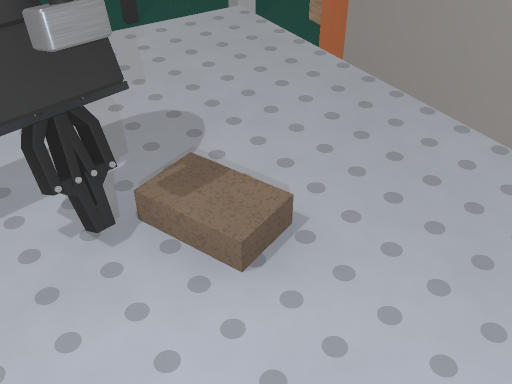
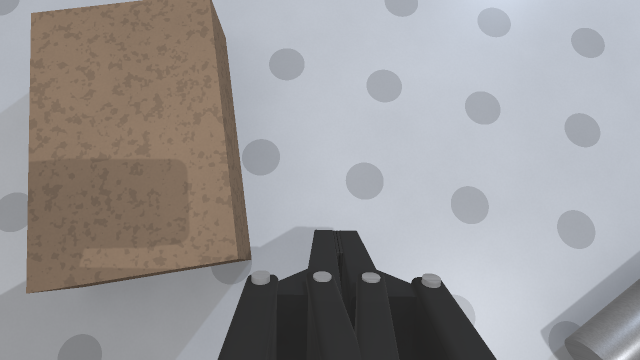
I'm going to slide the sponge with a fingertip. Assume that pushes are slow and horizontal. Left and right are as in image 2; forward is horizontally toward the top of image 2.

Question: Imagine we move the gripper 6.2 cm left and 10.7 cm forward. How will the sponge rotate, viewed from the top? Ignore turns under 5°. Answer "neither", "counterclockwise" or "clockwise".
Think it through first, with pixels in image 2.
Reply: The push goes from (334, 257) to (186, 0).
In image 2, it goes mostly up.
The center of mass is at (145, 140).
The push's line passes right of the center of mass.
Pushing up, right of the center of mass, turns it counterclockwise.
Answer: counterclockwise
